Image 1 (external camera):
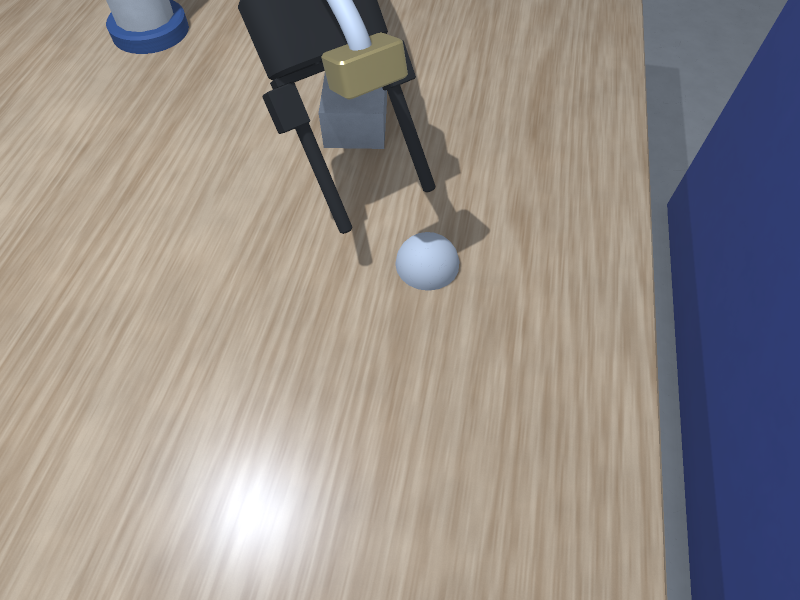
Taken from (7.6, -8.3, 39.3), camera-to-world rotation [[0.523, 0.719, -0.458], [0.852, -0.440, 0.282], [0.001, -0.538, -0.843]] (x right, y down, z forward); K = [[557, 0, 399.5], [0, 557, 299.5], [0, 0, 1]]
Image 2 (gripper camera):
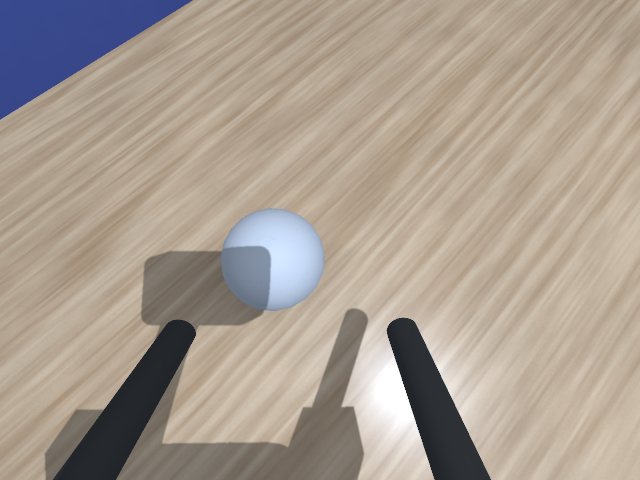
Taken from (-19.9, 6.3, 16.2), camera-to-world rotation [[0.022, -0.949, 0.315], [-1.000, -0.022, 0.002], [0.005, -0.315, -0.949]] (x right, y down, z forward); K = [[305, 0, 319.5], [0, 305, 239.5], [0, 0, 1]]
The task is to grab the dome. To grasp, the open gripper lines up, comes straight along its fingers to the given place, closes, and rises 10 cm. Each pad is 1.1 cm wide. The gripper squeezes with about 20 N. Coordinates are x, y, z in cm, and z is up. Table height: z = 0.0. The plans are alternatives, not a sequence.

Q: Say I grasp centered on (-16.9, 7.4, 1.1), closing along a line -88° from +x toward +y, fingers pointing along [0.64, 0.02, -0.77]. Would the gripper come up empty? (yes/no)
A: yes

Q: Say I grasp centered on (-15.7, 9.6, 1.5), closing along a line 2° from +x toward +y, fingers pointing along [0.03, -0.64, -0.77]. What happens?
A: It slips out of the fingers as they lift.
